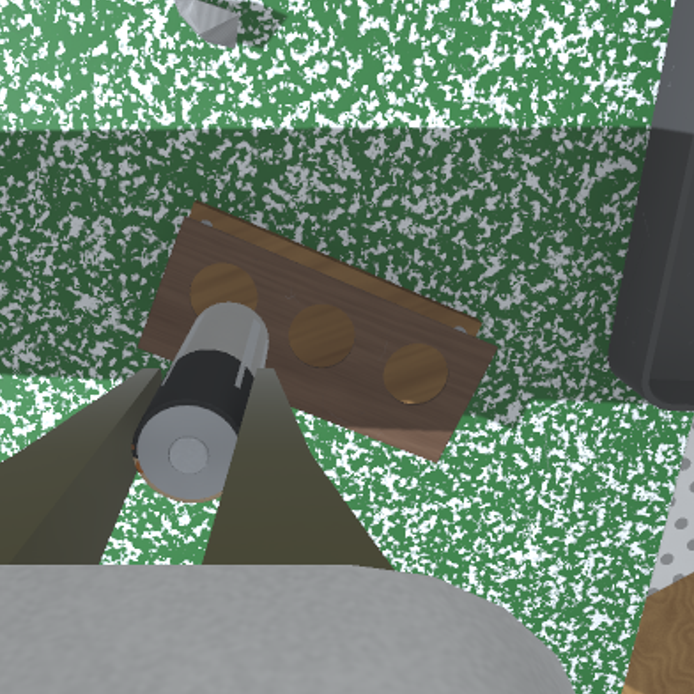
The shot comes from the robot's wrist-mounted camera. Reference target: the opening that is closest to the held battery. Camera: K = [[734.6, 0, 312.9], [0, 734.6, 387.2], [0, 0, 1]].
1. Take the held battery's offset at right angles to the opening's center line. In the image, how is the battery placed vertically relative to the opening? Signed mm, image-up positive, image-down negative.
-2.6 mm
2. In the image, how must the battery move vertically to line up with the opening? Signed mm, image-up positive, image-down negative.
+2.6 mm
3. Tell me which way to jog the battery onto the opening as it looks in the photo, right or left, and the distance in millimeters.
Left, 5.5 millimeters
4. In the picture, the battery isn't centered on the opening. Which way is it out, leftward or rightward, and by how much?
Rightward, 5.5 mm
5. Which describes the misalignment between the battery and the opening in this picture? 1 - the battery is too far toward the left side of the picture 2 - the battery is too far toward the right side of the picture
2
